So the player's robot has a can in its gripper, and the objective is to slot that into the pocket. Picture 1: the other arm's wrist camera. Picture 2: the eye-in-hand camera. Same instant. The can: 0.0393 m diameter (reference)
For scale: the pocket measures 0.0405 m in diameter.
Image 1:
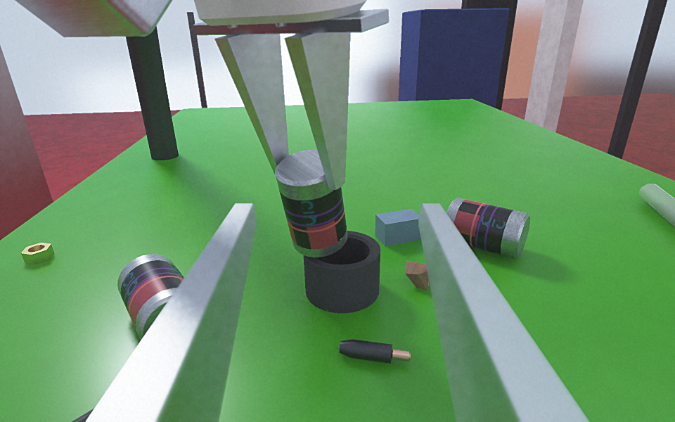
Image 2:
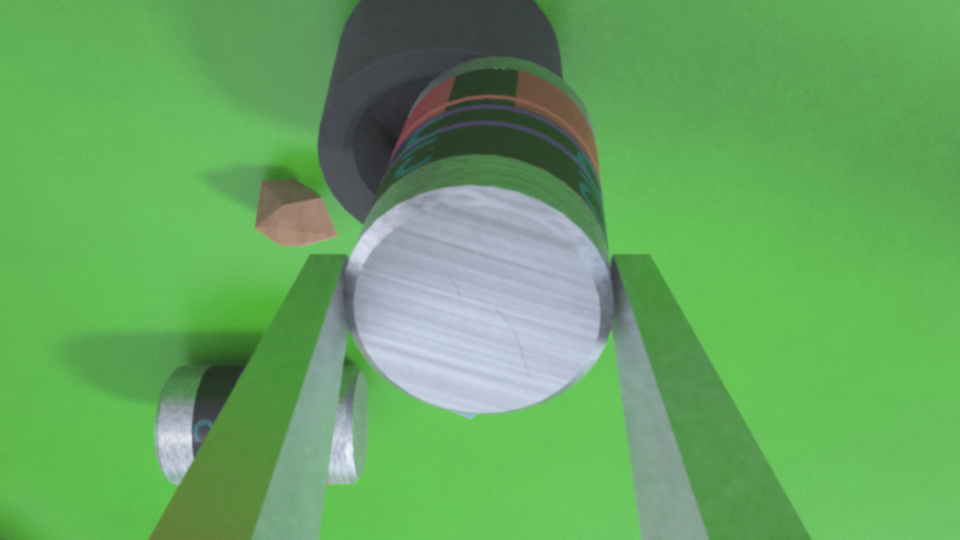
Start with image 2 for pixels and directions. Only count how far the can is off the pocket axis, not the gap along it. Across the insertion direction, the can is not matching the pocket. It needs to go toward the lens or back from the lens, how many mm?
Back from the lens, 9.5 mm.
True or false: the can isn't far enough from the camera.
True
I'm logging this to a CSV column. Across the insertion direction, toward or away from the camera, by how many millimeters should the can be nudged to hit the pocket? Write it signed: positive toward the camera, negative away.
-9.5
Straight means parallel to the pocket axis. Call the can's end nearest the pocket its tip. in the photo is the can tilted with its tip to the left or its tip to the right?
right
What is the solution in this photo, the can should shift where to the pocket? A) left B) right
A
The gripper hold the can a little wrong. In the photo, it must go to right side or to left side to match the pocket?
Left side
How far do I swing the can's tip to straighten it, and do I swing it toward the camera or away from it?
15°, toward the camera
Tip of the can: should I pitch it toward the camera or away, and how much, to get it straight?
Toward, 15°
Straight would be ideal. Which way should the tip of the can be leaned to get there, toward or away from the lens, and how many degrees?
Toward the lens, 15°
